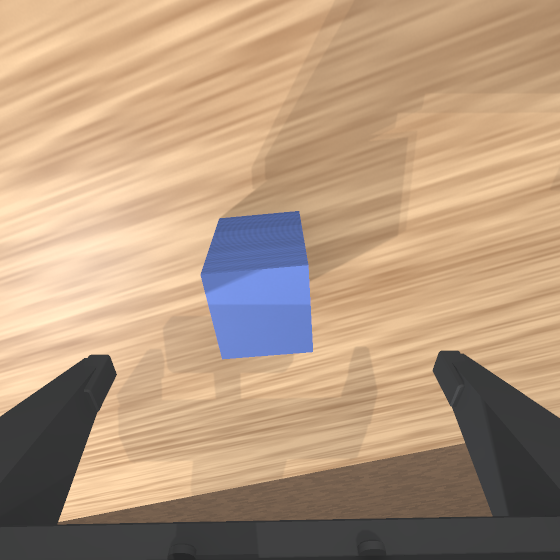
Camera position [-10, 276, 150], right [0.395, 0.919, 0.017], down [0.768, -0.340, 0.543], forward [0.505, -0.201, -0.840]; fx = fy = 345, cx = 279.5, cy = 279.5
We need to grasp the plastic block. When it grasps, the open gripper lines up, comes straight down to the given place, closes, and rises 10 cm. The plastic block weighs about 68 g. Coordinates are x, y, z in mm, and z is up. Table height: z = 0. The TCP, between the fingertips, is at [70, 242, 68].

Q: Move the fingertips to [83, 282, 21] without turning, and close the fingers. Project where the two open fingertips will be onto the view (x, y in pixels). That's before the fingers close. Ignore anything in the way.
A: [248, 278] and [488, 276]

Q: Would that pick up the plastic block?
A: No

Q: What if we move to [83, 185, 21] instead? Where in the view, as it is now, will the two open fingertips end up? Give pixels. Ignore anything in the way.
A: [73, 343] and [289, 341]

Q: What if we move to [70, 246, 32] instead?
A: [156, 296] and [411, 294]

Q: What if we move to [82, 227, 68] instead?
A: [99, 397] and [397, 393]
